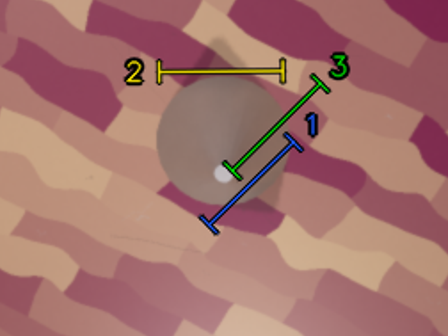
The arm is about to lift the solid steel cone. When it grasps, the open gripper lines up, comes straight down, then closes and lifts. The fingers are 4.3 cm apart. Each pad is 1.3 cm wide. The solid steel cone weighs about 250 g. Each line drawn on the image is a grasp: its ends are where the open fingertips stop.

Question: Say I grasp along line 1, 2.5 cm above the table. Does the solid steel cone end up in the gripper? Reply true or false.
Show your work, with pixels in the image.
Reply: Open fingertips: (209, 224) and (293, 142)
Way in: clear.
The fingers overlap it by 0.8 cm from their tips.
They meet a corner or a slope.
That's too steep for friction to hold.
Answer: false
